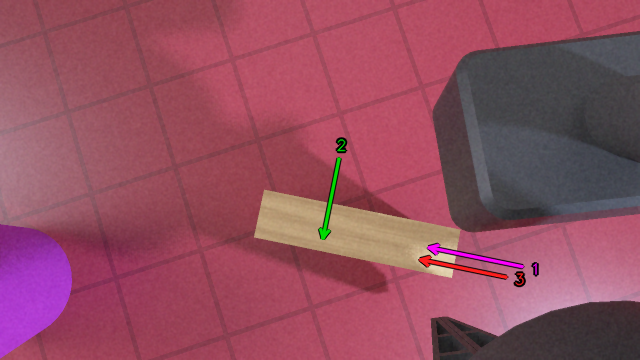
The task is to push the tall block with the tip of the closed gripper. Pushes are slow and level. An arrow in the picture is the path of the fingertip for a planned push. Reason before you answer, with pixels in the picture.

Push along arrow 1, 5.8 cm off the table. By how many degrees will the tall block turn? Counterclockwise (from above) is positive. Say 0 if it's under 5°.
Center of mass: [350, 229]
Path: [522, 266] to [429, 247]
The line of the push goes through the center of mass.
That leaves almost no lever to turn it.
Answer: 0
